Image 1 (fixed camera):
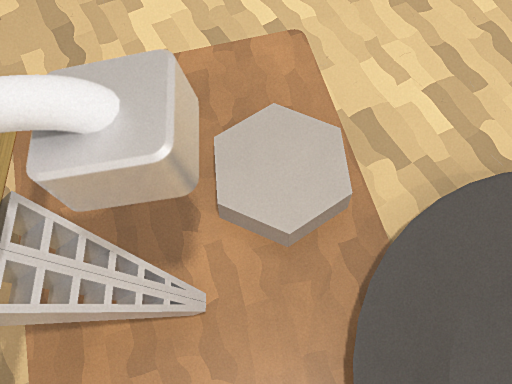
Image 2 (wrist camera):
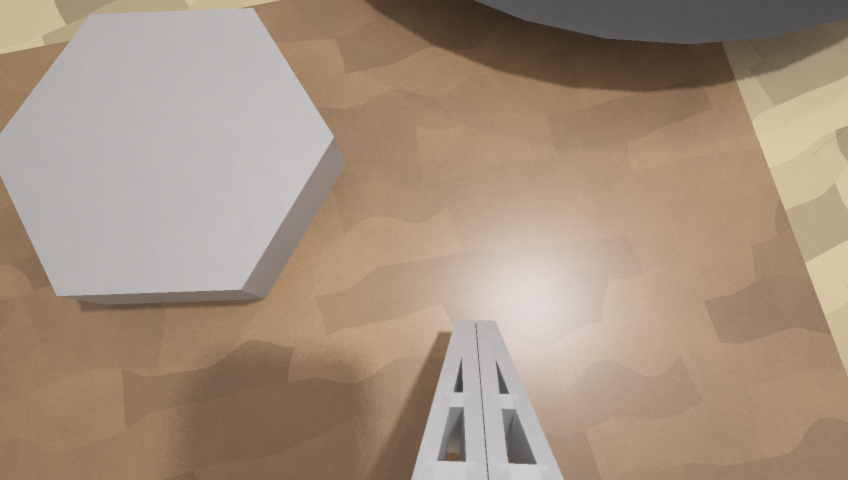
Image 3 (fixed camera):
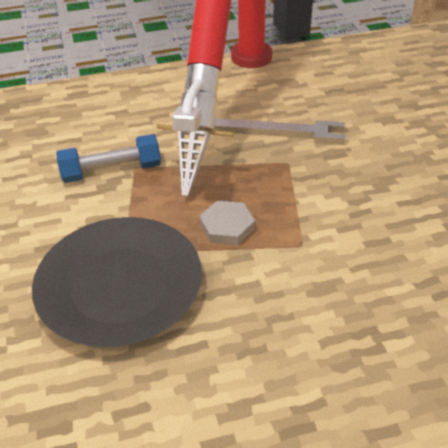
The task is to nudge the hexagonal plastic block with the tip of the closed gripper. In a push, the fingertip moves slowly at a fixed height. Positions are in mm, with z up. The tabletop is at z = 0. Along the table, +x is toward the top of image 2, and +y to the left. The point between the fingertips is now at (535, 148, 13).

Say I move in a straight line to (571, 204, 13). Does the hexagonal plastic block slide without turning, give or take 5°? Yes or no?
Yes

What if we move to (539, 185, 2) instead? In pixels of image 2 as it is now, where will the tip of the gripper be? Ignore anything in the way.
(327, 322)

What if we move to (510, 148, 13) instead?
(476, 447)
